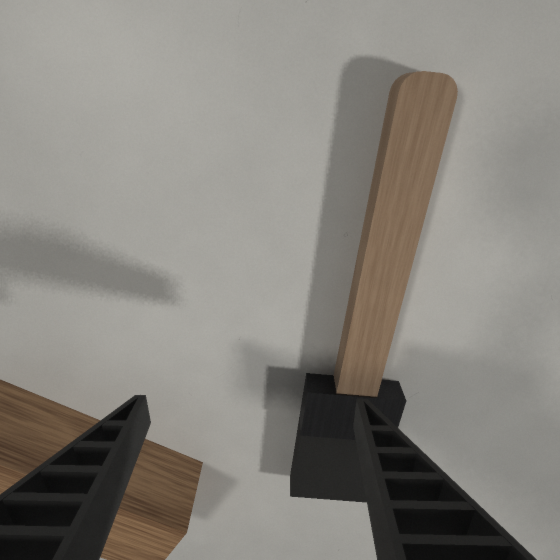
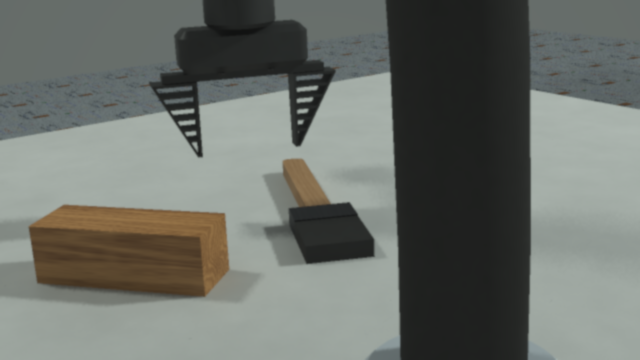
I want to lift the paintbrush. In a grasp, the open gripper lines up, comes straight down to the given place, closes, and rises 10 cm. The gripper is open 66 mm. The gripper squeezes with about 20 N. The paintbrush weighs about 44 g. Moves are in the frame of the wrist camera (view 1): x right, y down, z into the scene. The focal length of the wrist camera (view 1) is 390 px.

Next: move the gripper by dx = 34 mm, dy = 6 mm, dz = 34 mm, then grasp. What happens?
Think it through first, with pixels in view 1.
Open fingertips: (261, 396) and (424, 399)
Their height above the table: 22 mm
Way in: clear.
Between the pads: nothing. They close 10 mm short of it.
Answer: The fingers miss it, and close on air.

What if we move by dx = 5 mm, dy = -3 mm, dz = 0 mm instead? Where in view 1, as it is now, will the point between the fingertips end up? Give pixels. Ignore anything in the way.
(267, 401)

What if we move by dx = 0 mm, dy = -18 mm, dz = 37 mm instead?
(257, 336)

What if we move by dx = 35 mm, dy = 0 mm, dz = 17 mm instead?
(351, 395)

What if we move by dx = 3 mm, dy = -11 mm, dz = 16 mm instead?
(263, 366)

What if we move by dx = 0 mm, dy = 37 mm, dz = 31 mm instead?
(257, 477)

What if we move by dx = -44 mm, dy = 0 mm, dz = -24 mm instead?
(71, 442)

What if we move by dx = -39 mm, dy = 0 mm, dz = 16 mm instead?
(147, 395)
